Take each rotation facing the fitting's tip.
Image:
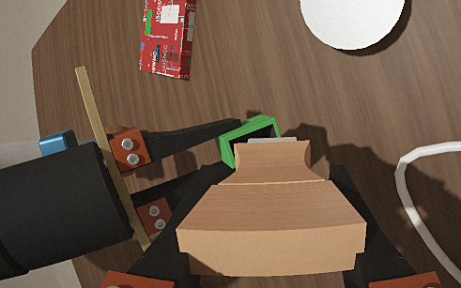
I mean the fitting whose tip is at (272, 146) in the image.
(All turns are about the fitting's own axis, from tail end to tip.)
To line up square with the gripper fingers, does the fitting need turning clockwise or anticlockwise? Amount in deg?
Anticlockwise, 3°
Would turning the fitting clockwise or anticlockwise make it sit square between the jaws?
Anticlockwise
